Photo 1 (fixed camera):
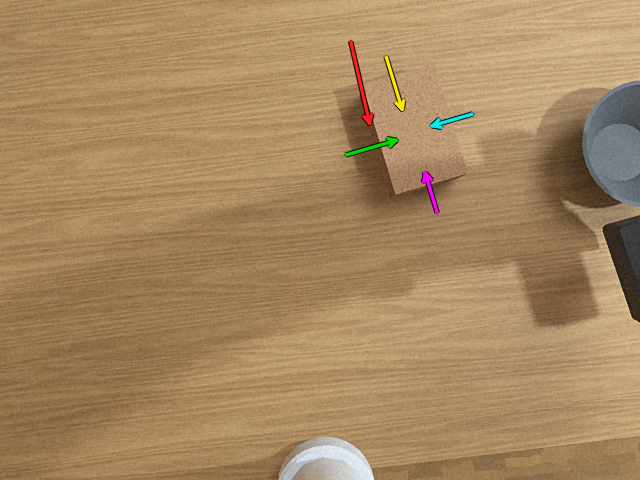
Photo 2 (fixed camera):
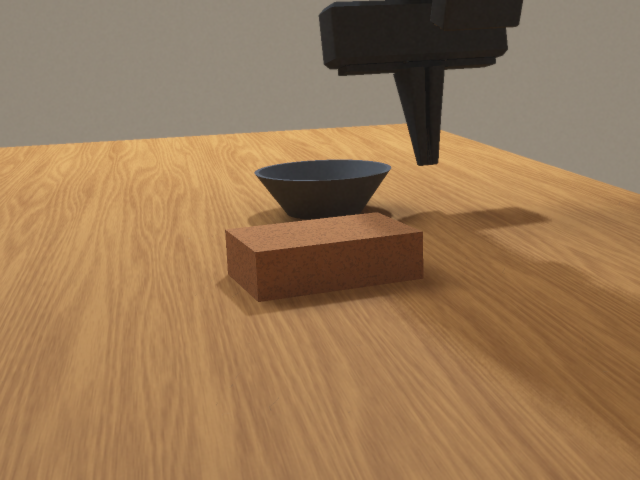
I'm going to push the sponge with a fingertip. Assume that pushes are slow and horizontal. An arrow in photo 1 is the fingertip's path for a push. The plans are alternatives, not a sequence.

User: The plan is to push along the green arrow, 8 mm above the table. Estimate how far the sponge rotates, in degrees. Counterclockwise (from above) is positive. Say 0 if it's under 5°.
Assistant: 0

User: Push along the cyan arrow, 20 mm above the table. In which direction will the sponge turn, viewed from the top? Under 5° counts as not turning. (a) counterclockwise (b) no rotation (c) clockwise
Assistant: b

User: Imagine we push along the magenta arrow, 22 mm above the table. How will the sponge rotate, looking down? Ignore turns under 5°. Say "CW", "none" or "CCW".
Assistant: none

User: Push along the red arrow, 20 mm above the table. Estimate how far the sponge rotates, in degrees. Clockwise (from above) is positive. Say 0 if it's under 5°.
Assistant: -22
